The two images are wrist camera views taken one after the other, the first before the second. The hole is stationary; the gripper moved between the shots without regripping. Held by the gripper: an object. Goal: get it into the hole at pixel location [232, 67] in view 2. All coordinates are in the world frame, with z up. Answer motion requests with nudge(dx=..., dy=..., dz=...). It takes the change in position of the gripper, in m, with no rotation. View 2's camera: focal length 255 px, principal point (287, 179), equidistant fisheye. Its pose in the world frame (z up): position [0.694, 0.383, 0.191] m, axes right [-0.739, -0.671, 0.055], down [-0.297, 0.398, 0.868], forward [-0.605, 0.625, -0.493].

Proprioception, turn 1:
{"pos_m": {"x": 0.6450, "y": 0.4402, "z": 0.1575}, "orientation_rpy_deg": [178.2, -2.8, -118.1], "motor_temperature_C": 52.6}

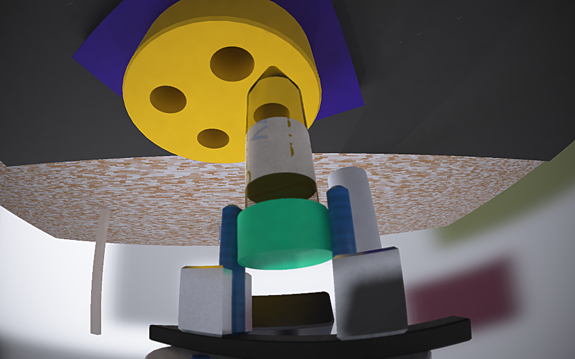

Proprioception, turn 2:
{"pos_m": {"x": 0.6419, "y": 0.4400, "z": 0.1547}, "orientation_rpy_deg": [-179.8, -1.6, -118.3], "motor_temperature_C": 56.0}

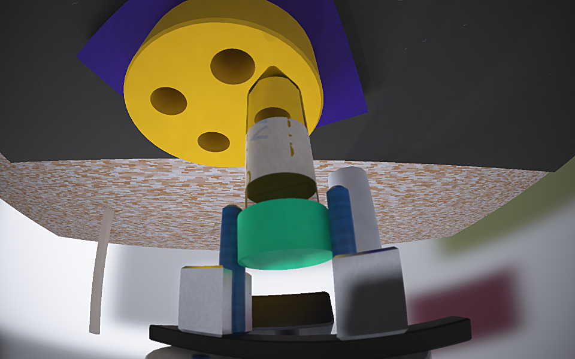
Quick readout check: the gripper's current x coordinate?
0.6419
